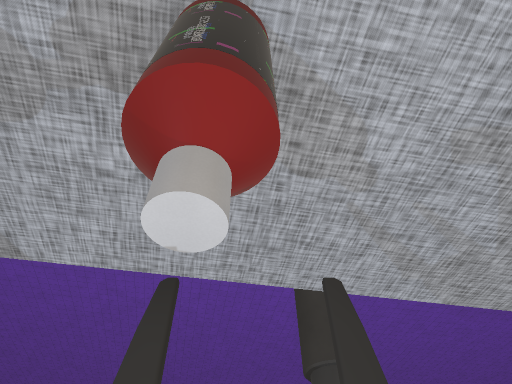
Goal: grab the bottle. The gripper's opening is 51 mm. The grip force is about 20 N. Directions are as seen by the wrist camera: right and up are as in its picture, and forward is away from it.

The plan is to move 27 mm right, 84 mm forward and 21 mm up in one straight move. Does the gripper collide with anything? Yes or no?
No

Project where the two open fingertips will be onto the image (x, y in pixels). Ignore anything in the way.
(256, 209) and (341, 209)
